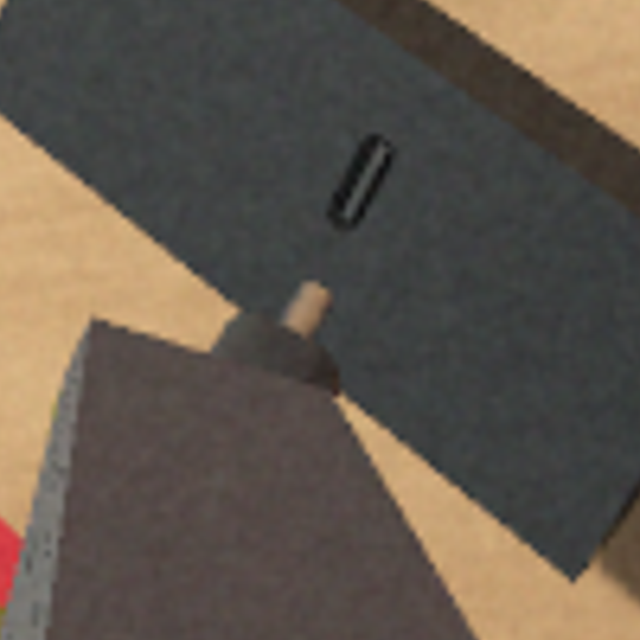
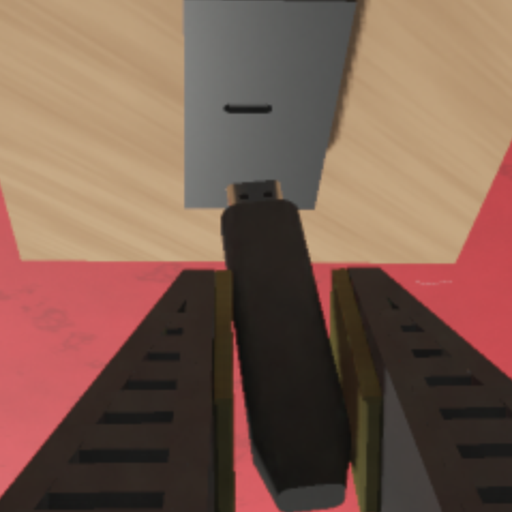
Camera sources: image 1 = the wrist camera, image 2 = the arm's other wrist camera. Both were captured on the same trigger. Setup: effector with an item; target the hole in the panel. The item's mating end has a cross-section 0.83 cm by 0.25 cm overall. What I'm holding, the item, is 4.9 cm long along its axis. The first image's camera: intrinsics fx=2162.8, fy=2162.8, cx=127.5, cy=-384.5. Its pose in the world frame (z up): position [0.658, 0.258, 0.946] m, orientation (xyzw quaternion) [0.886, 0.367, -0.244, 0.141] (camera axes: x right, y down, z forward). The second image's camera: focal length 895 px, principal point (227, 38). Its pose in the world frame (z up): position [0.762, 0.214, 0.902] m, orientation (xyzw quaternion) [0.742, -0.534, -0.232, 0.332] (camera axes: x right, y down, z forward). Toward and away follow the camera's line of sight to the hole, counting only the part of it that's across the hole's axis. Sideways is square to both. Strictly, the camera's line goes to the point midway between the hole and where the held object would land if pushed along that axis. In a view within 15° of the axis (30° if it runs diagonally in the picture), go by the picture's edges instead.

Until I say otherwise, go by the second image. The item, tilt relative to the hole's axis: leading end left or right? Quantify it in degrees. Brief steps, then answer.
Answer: Leading end at (253, 186)
30 mm back along its center line: (284, 351)
If it were straight, that would be at (259, 380)
The difference has a component of 24.6 px right
At about 7.77 px/mm, that's 24.6 / 7.77 = 3.2 mm
Its rear end leans asin(3.2 / 30) = 6° that way, so its leading end points left
Answer: left, 6°
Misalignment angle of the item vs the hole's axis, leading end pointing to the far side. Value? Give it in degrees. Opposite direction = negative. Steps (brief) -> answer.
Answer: If it were straight, the item would be seen about 57° from end-on
It's seen about 44° from end-on
Its rear end leans 57 - 44 = 13° to the near side, so its leading end points to the far side
Answer: 13
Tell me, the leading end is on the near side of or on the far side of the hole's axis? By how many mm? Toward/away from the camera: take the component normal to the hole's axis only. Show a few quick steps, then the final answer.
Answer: The second image: leading end at (253, 186), hole at (247, 108)
The first image: leading end at (300, 332), hole at (360, 184)
Let g be the gap along the axis, d the offset away from the second image's camera, and s the offset to the right in the second image
s ≈ 0.4 mm
In the second image it looks 12.0 mm out along the axis: 0.79 g + 0.61 d = 12.0
In the first image it looks 5.7 mm across the axis (down is positive): -0.88 d + 0.48 s = 5.7
Solving: g = 20.0 mm, d = -6.3 mm
Answer: near side, 6.3 mm
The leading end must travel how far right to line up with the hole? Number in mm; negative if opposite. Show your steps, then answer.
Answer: Leading end at (253, 186), hole at (247, 108)
Gap along the axis ≈ 19.9 mm
Pushed straight in, it lands at (249, 85)
Its miss has a component of 2.4 px right
Scale that way ≈ 5.84 px/mm
Offset = 2.4 / 5.84 = 0.4 mm
Answer: -0.4
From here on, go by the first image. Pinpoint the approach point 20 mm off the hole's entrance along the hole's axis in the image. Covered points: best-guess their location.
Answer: (224, 272)
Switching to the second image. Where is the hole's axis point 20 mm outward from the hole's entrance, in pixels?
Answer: (251, 208)
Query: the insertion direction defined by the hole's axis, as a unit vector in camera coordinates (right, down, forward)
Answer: [-0.01, -0.74, 0.67]
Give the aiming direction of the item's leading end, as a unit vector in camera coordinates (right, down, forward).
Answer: [-0.11, -0.56, 0.82]
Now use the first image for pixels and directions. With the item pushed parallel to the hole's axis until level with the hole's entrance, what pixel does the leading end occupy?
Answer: (429, 236)
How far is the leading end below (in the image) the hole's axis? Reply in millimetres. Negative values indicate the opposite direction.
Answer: 5.7
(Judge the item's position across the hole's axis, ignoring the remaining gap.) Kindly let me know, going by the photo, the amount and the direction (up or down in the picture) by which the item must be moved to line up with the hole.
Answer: Up, 5.7 mm
